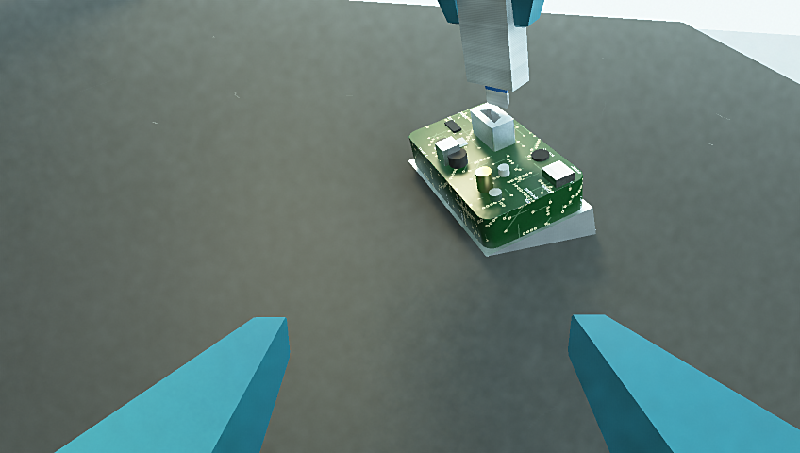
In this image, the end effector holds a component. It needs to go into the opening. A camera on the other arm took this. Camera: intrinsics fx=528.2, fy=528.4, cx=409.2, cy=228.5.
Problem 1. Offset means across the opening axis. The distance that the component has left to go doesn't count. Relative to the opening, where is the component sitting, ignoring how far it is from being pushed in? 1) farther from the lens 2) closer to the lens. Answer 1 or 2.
1

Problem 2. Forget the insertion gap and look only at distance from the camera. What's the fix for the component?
Move it toward the camera.

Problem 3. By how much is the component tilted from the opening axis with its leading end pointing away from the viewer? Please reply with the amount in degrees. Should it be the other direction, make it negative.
-3

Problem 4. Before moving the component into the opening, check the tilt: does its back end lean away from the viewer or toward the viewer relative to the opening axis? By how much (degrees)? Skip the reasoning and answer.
3° away

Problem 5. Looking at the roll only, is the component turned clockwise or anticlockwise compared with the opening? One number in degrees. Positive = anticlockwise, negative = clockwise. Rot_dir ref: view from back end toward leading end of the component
22
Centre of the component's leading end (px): (499, 104)
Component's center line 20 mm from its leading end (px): (495, 57)
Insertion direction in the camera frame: [0.20, 0.73, 0.65]
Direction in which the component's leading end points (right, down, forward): [0.19, 0.77, 0.61]
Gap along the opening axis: 2.9 mm
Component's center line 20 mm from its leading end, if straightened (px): (495, 59)
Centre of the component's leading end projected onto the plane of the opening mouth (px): (500, 111)
